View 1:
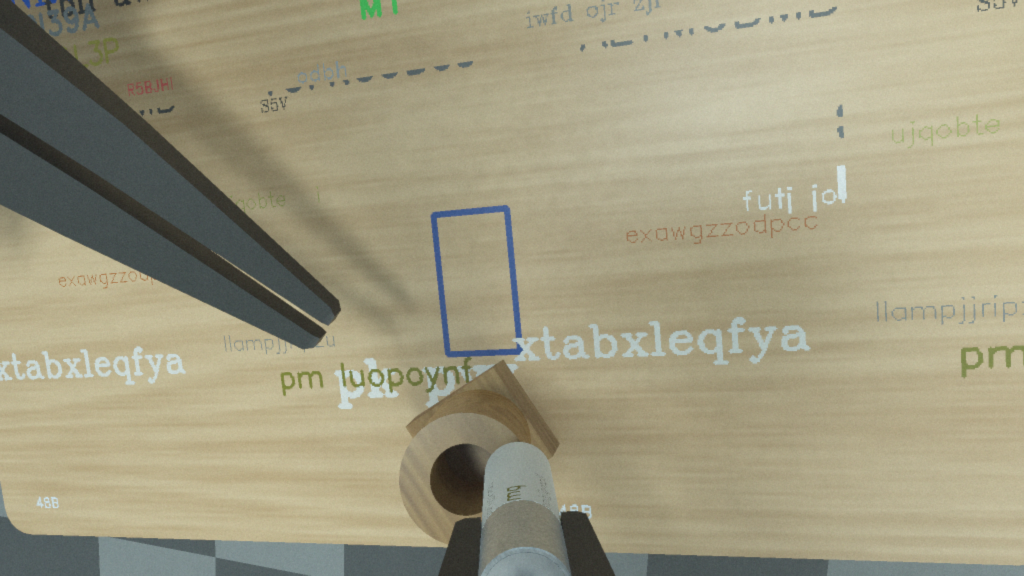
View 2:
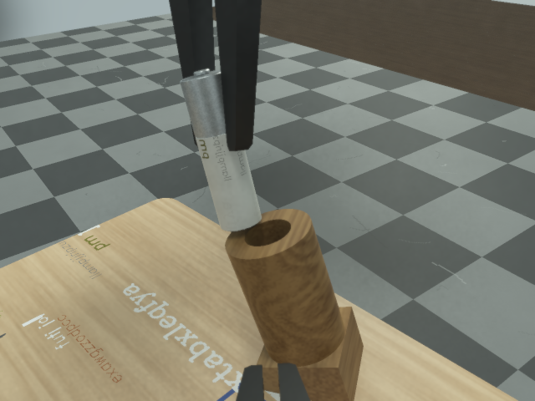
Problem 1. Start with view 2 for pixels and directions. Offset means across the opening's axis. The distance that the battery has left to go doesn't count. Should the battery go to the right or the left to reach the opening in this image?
The right
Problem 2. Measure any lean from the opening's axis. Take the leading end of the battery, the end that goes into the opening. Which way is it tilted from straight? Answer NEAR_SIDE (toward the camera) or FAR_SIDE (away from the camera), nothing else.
NEAR_SIDE
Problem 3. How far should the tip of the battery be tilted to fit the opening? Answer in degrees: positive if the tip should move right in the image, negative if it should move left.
+6°
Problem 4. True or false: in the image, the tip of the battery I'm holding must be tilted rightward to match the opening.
True
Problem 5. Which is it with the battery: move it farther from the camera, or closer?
Move it closer to the camera, 9.3 mm.
